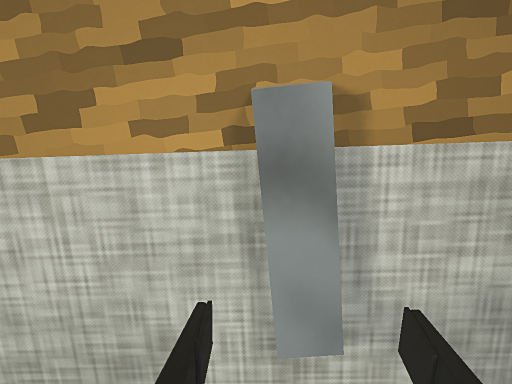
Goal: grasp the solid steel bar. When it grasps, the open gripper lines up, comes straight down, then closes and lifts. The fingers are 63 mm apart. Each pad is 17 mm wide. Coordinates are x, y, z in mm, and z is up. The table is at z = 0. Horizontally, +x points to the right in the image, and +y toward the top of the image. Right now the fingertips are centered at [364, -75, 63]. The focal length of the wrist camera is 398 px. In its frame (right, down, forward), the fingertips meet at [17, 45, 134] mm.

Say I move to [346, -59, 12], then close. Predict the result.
A finger hits the solid steel bar on the way in.

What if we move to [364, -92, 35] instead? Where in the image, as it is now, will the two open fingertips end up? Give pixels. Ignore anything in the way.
[223, 318] and [374, 323]

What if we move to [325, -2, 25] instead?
[119, 94] and [284, 97]

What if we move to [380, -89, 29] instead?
[262, 304] and [410, 309]

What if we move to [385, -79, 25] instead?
[274, 279] and [422, 283]

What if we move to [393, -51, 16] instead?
[292, 210] and [439, 214]

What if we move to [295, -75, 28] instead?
[61, 271] and [208, 276]
